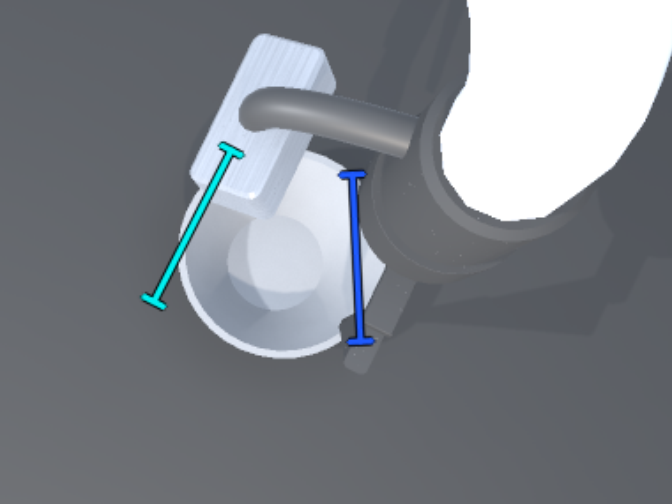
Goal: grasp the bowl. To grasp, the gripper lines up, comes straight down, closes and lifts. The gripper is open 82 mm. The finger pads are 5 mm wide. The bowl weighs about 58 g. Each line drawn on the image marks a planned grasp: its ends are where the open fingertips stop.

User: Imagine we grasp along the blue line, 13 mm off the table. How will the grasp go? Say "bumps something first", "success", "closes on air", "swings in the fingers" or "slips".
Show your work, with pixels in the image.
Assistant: Open fingertips: (352, 174) and (360, 341)
Way in: clear.
The fingers overlap it by 20 mm from their tips.
They meet a corner or a slope.
That's too steep for friction to hold.
Answer: slips
